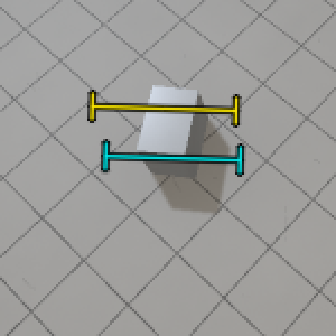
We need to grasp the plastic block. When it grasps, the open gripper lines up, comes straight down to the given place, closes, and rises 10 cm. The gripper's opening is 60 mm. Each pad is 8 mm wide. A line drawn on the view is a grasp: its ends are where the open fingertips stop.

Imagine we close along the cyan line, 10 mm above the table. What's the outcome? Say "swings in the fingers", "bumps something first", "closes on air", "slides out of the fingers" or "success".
success
